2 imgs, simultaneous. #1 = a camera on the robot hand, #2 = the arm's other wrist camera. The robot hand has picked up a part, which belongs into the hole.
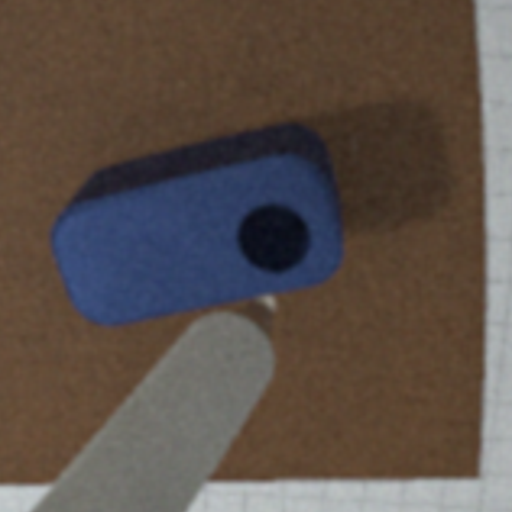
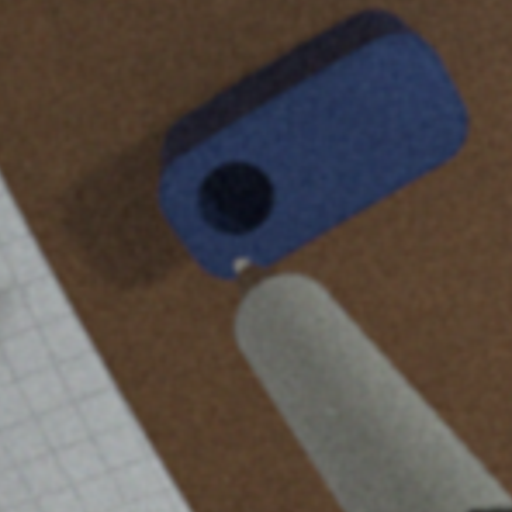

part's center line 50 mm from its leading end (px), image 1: (199, 396)
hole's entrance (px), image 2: (235, 198)
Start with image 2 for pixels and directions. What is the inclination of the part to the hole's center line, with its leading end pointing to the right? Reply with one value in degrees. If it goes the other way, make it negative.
-11.6
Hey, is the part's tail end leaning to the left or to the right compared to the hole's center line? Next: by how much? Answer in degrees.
right, 11.6 deg
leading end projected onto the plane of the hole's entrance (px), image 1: (277, 239)
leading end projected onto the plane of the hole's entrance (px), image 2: (231, 199)
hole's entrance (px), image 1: (273, 238)
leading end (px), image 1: (270, 299)
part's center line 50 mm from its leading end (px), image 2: (314, 362)
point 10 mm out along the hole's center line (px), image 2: (237, 212)
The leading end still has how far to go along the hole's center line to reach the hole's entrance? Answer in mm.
Unclear at this size: roughly 24 to 51 mm. A closer look would settle it.
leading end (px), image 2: (239, 263)
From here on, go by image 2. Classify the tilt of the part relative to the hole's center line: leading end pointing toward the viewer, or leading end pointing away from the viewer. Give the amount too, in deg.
away, 0.6 deg
